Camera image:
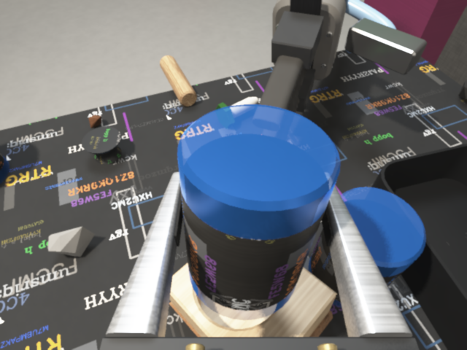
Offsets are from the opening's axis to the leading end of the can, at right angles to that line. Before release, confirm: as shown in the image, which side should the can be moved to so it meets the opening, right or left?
Left
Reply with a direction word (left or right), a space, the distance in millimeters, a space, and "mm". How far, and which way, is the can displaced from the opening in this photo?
right 3.3 mm
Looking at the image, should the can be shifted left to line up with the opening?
Yes
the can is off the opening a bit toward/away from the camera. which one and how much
toward, 15.4 mm
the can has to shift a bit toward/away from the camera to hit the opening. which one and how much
away, 15.4 mm
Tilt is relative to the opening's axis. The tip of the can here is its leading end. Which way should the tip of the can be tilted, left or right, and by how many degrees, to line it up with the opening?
Right, 7 degrees
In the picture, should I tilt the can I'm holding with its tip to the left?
No
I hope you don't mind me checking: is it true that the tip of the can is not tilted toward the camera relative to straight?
No
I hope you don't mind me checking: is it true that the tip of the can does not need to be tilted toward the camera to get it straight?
Yes
